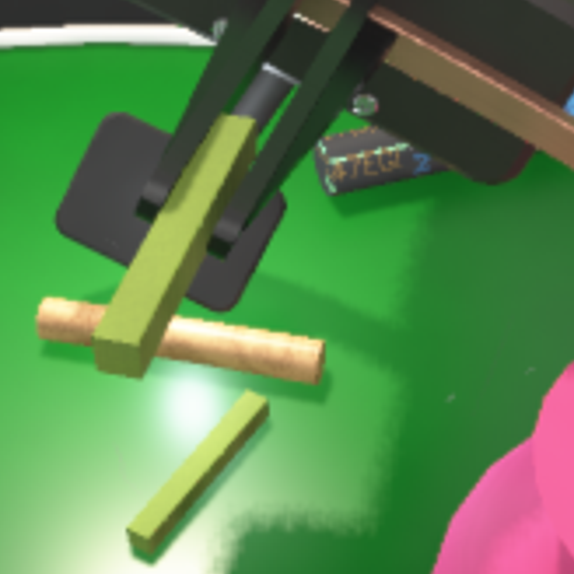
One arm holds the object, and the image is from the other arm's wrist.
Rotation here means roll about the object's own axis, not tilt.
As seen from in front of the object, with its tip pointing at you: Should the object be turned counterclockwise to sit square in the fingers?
No
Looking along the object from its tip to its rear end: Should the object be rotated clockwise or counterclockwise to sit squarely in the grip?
Clockwise
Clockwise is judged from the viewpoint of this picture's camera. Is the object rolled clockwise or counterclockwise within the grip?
Counterclockwise
